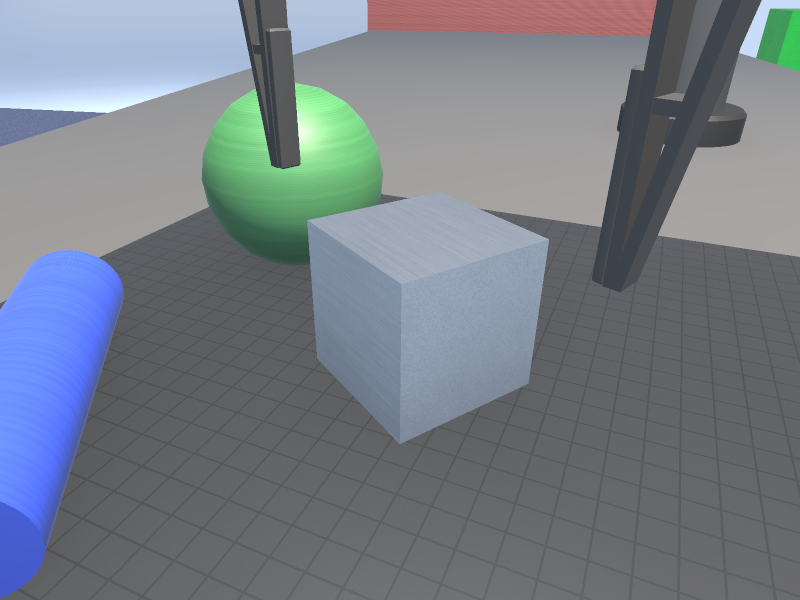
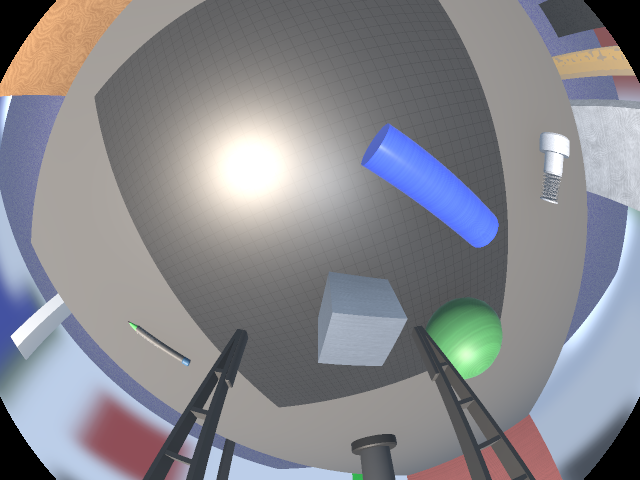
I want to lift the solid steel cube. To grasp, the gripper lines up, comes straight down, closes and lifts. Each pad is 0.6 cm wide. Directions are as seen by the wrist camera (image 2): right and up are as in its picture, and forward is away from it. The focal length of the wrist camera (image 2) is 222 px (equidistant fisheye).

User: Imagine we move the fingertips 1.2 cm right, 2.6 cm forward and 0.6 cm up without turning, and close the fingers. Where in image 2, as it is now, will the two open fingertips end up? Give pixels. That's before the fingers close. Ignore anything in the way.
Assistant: [280, 307] and [415, 303]

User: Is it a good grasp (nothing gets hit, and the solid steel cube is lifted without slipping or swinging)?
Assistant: No.

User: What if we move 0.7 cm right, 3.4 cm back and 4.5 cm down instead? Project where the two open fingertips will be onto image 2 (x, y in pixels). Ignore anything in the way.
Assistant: [254, 448] and [434, 435]

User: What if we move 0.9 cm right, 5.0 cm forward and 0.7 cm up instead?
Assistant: [281, 296] and [397, 293]
